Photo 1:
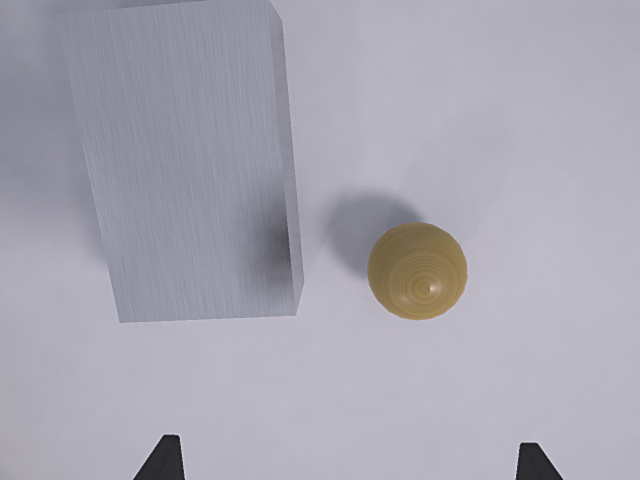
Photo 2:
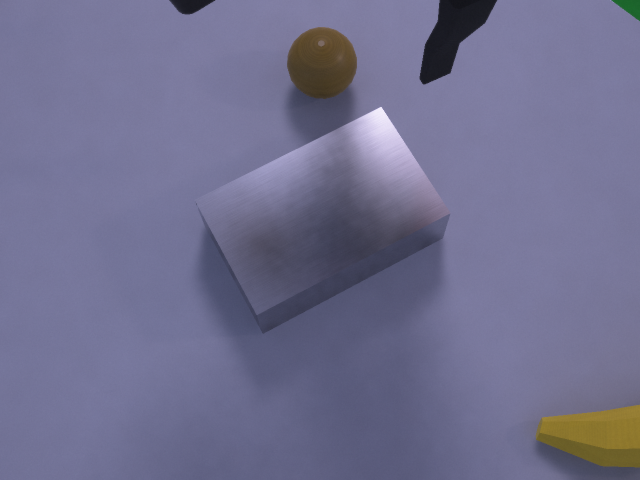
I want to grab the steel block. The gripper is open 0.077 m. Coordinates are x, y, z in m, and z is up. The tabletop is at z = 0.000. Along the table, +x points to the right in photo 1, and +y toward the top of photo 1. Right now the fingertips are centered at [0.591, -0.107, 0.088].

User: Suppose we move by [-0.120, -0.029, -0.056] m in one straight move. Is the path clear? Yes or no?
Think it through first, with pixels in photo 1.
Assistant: Path of the gripper's tip: [345, 462] to [33, 402]
Height above the table: 0.088 m to 0.032 m
Nothing is in the way.
Answer: Yes
